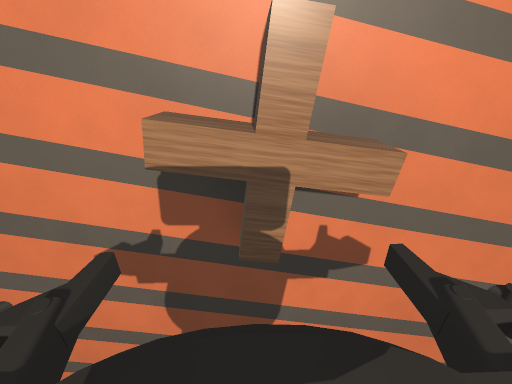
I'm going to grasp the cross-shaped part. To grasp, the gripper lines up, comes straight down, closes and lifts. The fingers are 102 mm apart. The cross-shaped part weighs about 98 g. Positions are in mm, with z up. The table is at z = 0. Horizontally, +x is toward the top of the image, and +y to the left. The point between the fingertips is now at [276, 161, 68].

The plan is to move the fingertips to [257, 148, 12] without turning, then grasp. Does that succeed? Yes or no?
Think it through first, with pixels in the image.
Open fingertips: [192, 224] and [352, 219]
Their height above the table: 12 mm
Way in: clear.
The fingers overlap it by 19 mm from their tips.
Width at the pads: 24 mm
Once gripped, the pads press on it head-on.
Weight: about 98 g
Center of mass: [273, 152], 47 mm horizontally from the middle of where it's gripped
The pads can hold that.
Answer: Yes

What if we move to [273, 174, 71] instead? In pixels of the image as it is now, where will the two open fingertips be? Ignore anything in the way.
[82, 274] and [355, 266]

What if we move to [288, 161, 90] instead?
[66, 284] and [437, 272]

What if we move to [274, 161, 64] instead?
[124, 260] and [379, 252]

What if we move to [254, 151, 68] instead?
[156, 304] and [398, 296]

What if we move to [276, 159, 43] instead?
[149, 225] and [361, 219]
